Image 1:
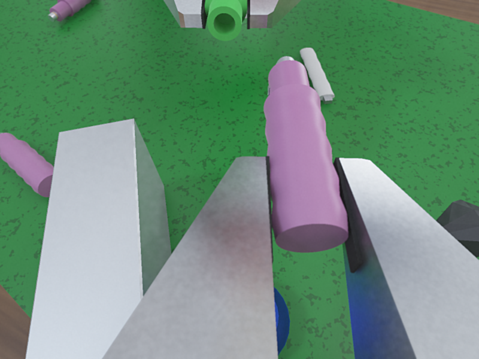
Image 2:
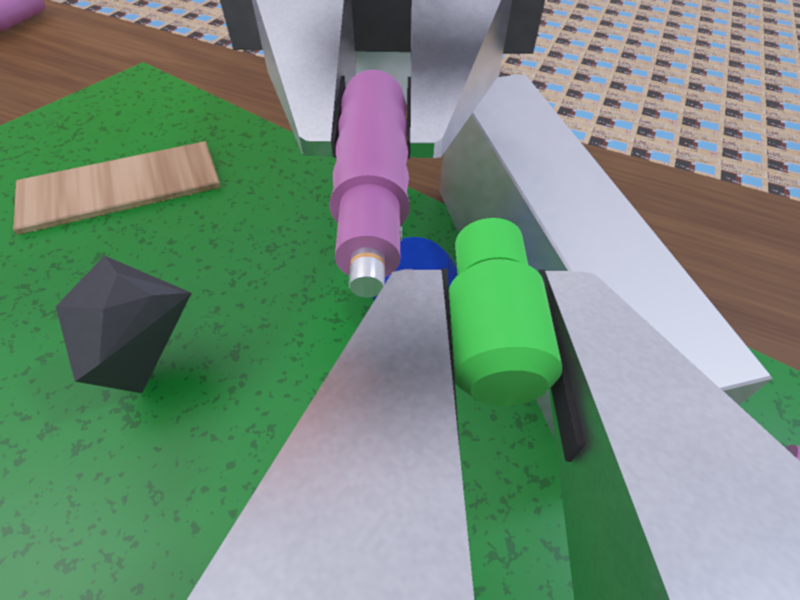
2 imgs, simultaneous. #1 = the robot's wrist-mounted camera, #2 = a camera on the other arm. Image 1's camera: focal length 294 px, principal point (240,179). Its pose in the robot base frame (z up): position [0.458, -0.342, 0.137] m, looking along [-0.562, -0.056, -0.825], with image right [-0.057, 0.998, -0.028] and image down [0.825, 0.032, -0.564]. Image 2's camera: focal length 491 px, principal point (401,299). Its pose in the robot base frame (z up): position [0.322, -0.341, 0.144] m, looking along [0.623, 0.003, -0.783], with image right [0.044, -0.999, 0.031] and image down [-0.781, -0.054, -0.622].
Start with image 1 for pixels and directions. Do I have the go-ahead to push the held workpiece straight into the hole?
No. Shift the held workpiece 18 mm to the left and 13 mm nearer to the camera. Then slide it straight in.
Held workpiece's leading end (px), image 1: (285,64)
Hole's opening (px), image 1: (224,24)
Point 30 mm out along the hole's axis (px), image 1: (217,92)
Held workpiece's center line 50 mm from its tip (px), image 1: (305,201)
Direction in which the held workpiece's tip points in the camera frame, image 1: [0.00, -0.82, 0.57]
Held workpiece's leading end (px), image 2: (366,287)
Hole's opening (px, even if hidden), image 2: (488,242)
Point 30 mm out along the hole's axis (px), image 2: (472,125)
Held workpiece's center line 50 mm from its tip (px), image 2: (373,119)
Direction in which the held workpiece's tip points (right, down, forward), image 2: [0.01, 0.79, -0.61]
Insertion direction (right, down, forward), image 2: [-0.01, 0.79, -0.61]
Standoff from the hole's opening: 1 mm
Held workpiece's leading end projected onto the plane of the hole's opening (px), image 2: (366,291)
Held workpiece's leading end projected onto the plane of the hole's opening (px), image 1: (285,62)

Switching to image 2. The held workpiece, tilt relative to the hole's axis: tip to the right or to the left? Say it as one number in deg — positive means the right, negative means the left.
1.1

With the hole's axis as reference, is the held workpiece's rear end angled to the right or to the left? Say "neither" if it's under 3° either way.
neither

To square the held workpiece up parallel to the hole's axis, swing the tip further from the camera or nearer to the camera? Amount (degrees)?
Further, 0.1°
